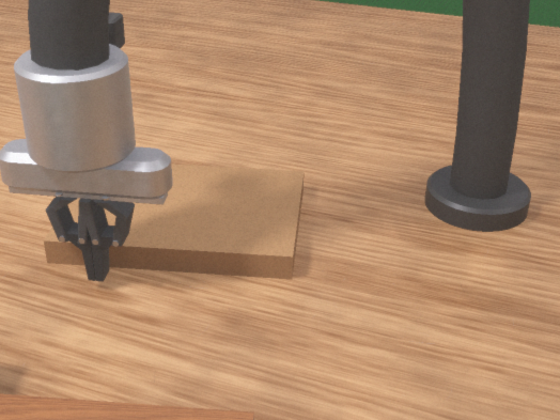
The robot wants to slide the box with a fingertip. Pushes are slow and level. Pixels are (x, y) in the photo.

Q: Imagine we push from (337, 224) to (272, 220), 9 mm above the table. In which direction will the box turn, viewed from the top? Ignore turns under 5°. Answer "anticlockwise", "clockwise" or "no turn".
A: no turn
